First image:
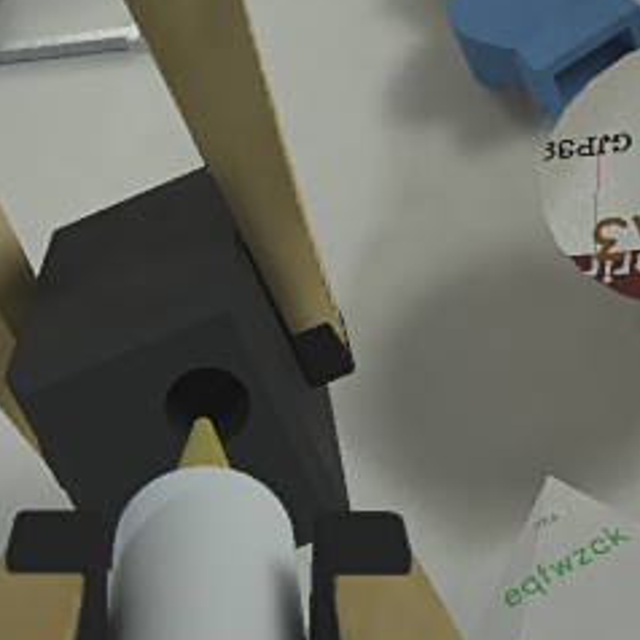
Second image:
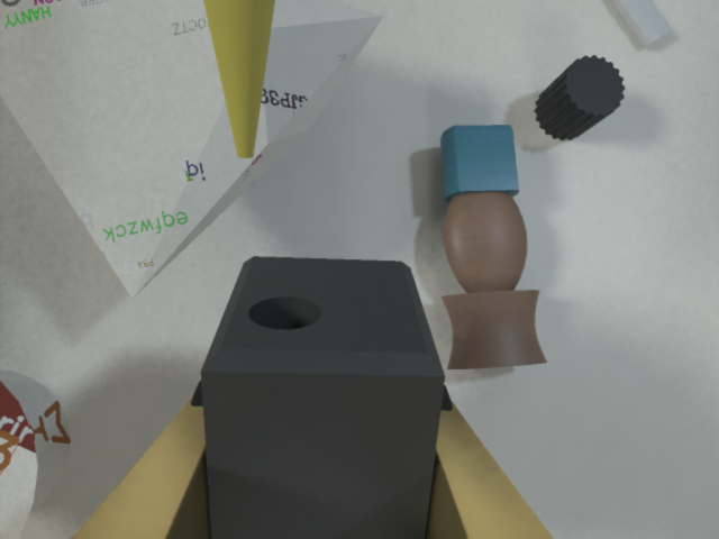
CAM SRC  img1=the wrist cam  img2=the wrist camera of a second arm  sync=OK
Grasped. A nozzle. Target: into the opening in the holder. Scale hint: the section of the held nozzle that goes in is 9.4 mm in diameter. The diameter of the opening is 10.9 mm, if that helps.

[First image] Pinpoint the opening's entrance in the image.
[207, 406]
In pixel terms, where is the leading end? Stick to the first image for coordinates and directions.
[202, 425]
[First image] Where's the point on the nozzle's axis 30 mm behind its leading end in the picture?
[205, 590]
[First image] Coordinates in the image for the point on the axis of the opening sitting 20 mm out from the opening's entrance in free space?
[207, 487]
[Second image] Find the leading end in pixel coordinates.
[245, 156]
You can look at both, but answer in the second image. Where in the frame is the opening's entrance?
[285, 312]
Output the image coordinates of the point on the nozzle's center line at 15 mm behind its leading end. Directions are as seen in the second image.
[240, 17]
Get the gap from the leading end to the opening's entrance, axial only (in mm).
25.3 mm
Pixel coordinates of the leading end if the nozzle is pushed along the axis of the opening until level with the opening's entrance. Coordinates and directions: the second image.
[250, 344]
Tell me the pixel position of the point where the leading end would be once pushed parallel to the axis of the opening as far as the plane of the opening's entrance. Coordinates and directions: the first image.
[204, 330]
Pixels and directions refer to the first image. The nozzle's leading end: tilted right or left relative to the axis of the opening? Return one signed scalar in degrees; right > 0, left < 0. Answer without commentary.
-0.8
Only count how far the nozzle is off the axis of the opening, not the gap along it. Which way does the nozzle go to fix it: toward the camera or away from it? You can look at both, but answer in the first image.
Away from the camera, 10.4 mm.
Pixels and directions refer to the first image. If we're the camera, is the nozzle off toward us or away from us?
toward us
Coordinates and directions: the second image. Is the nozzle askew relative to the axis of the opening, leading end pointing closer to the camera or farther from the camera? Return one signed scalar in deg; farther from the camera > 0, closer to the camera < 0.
-0.4
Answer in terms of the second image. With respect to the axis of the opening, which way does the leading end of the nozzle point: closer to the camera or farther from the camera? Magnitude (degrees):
Closer, 0.4°
